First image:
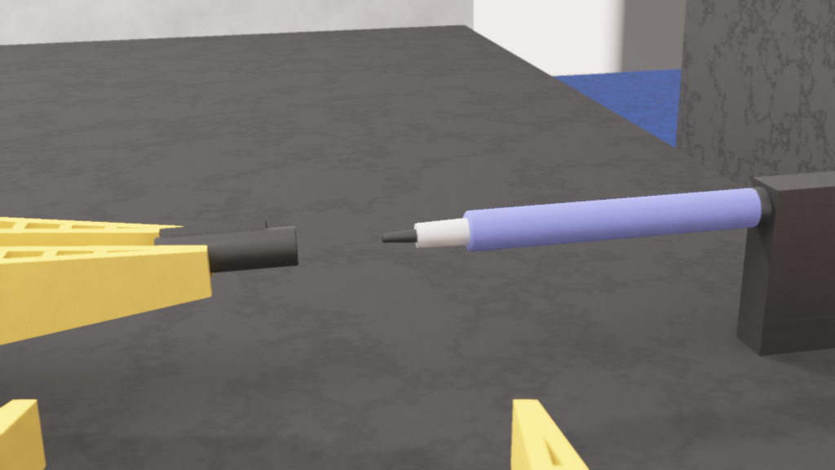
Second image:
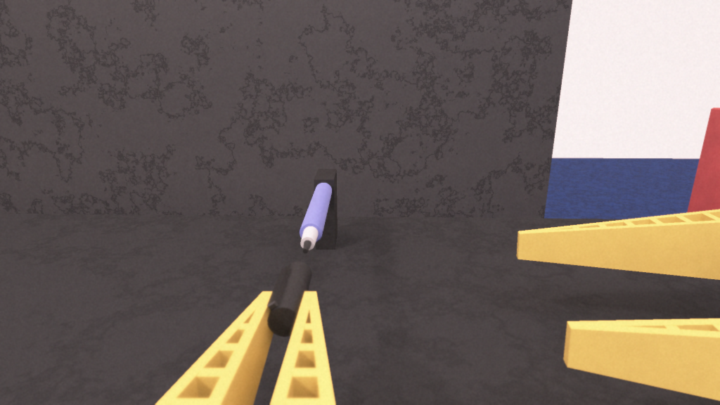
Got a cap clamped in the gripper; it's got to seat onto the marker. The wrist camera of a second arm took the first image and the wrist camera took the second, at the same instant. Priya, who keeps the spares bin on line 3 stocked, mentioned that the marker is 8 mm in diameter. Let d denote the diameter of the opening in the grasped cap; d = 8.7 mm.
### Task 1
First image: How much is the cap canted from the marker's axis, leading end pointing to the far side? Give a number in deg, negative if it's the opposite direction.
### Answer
0
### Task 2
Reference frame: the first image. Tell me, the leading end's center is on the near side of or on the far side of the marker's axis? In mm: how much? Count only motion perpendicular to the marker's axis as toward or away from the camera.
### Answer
0.0 mm
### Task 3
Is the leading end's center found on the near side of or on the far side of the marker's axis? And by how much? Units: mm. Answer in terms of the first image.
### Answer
0.0 mm
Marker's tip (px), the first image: (382, 238)
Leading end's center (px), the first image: (296, 245)
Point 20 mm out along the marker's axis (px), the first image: (313, 244)
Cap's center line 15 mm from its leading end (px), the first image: (243, 250)
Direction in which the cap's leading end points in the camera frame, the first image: [0.98, -0.08, 0.15]
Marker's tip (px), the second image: (305, 251)
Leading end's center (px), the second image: (298, 273)
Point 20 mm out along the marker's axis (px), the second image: (300, 268)
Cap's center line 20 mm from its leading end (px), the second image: (291, 295)
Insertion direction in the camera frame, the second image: [0.00, -0.30, 0.96]
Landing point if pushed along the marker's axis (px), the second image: (305, 251)
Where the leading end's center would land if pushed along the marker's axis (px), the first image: (382, 238)
